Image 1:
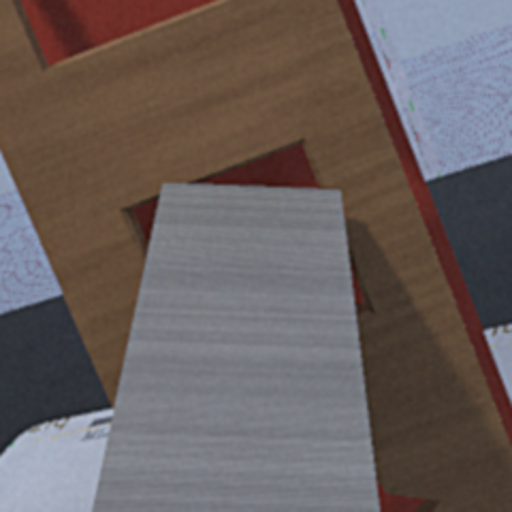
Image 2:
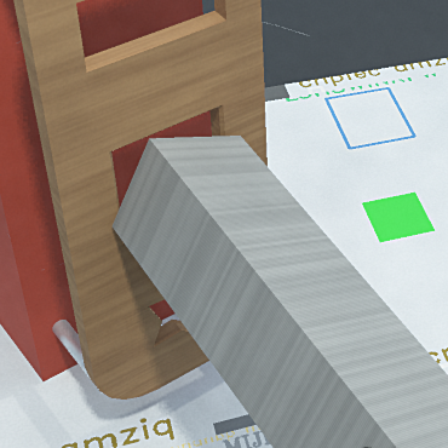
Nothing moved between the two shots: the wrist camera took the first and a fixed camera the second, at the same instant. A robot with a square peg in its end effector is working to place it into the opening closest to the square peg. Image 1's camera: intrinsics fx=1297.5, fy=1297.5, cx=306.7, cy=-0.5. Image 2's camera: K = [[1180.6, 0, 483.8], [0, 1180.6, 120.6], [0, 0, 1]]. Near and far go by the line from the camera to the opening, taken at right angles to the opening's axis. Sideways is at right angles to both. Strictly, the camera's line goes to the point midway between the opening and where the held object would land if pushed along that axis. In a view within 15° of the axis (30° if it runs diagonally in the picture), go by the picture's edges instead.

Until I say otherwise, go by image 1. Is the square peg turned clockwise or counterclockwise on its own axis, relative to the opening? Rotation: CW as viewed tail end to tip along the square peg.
Clockwise
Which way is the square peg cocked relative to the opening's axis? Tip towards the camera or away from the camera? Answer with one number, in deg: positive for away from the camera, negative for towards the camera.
-6
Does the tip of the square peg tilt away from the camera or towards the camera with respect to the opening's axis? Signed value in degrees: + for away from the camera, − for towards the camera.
-6
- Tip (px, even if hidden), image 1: [248, 266]
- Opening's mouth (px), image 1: [248, 262]
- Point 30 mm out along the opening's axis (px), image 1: [244, 336]
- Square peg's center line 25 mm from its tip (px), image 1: [244, 345]
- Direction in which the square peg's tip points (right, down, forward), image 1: [-0.02, -0.25, 0.97]
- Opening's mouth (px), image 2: [173, 175]
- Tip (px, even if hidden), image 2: [176, 178]
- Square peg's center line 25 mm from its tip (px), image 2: [225, 241]
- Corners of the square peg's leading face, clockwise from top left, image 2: [149, 138], [237, 136], [200, 215], [113, 223]
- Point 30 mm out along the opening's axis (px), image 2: [236, 239]
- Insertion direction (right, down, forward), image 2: [-0.67, -0.50, 0.55]
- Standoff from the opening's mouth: 1.7 mm
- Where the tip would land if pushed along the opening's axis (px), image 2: [172, 175]
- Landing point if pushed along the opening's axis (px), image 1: [248, 262]
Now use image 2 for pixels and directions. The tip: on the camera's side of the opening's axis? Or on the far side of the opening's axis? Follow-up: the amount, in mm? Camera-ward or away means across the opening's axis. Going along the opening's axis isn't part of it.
0.0 mm
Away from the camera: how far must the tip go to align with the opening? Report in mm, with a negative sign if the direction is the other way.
0.0
